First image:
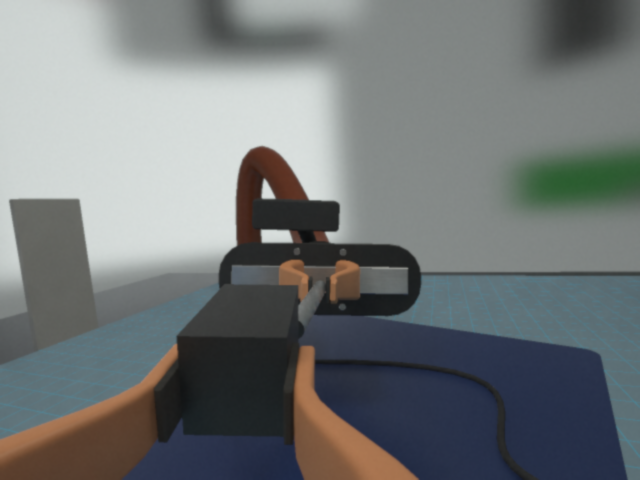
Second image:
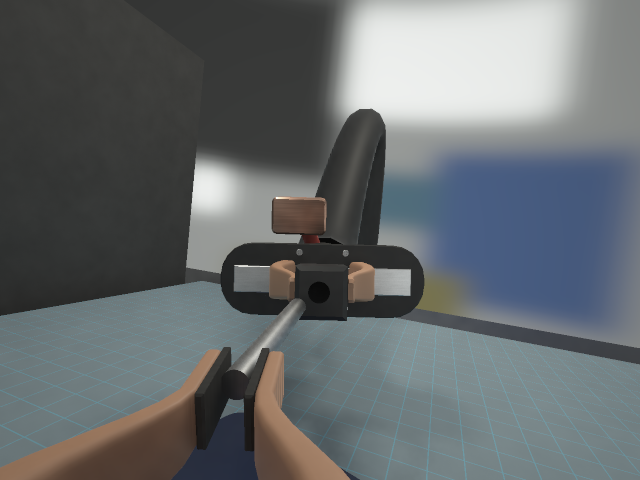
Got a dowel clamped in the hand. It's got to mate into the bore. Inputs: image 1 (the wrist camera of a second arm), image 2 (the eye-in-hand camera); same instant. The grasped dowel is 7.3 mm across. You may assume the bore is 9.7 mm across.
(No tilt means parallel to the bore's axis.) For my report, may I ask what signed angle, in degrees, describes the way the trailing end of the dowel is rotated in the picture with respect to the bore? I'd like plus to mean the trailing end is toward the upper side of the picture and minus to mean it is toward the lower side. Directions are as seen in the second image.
-6°
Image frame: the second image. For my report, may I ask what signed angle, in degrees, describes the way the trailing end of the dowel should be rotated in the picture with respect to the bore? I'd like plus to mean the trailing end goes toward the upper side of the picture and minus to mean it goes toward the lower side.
+6°
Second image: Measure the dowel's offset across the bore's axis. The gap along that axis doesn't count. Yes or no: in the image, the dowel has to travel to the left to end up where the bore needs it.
No
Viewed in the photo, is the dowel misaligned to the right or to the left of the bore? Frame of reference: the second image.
Left
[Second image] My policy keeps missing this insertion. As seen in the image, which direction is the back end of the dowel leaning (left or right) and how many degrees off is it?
Left, 7 degrees
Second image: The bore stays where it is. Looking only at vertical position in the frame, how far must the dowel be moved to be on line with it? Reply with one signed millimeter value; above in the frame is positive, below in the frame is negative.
+6 mm
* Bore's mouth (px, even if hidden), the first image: x=265, y=316
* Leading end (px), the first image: x=294, y=329
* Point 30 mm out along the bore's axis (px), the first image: x=277, y=287
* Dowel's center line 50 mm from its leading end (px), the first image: x=315, y=295
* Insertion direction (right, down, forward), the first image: [-0.01, 0.19, -0.98]
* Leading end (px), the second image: x=297, y=306
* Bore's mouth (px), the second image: x=319, y=292
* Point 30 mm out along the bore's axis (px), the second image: x=317, y=302
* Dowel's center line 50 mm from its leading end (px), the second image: x=262, y=350
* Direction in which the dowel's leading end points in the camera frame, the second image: [0.14, -0.07, 0.99]
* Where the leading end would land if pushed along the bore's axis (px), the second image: x=298, y=305
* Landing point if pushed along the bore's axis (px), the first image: x=293, y=333
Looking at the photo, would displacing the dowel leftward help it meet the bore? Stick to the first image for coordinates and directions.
Yes
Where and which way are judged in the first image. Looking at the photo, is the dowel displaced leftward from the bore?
No
